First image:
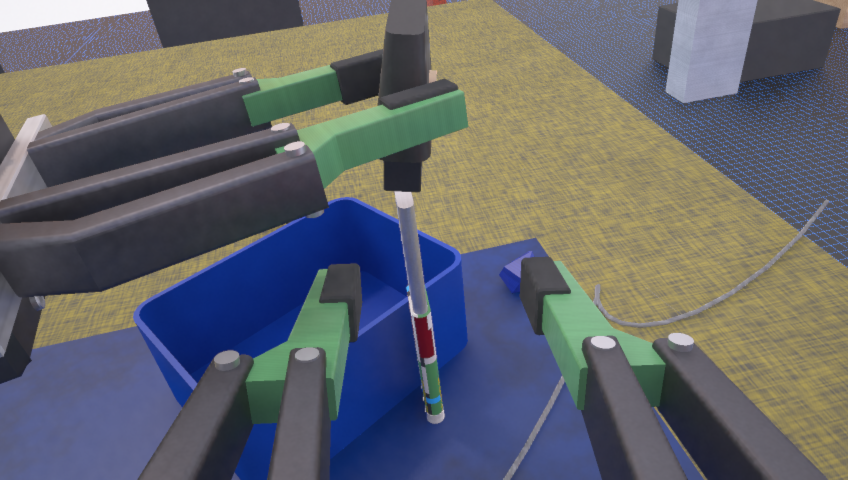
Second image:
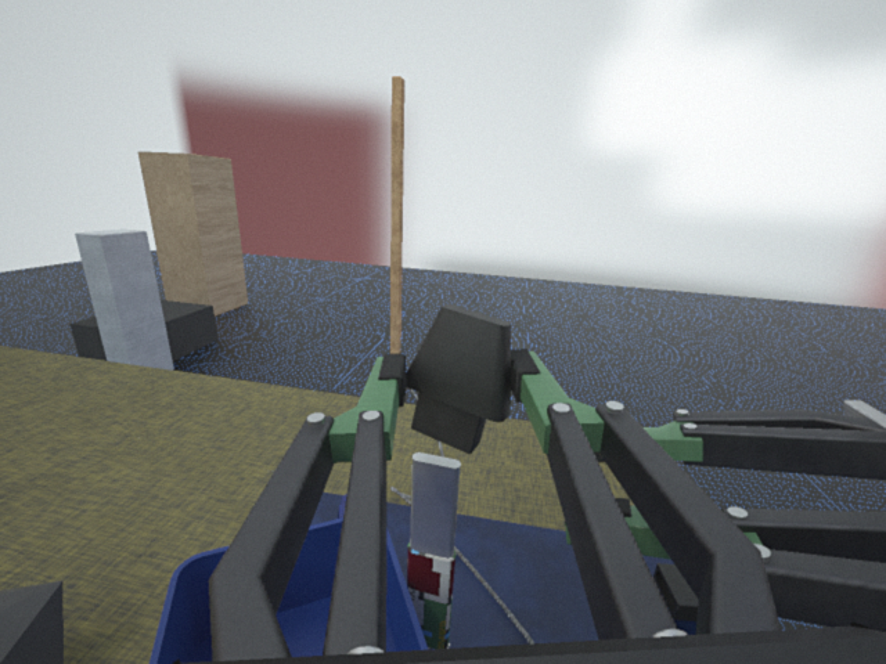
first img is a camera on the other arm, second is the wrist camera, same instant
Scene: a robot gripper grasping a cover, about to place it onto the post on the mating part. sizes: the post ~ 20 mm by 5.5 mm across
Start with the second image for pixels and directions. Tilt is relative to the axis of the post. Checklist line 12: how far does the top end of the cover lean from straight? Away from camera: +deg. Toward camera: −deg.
5°
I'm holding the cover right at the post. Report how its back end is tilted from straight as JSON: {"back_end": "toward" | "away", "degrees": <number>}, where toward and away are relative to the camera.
{"back_end": "away", "degrees": 5}
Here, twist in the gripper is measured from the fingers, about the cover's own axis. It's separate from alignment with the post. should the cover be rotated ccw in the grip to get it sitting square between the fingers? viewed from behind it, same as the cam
yes
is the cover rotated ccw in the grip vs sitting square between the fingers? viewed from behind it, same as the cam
no
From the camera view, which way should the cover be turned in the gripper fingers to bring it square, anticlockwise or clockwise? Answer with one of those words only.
anticlockwise
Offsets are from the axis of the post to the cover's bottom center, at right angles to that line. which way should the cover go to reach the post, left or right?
left
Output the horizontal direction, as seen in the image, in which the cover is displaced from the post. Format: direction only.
right
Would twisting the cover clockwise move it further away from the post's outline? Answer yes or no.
Yes
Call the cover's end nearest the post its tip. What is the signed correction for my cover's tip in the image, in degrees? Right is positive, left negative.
10°
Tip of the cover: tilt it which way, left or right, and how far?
10° to the right
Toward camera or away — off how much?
1 mm away from the camera.
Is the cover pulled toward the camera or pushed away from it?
pushed
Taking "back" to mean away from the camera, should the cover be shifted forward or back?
forward
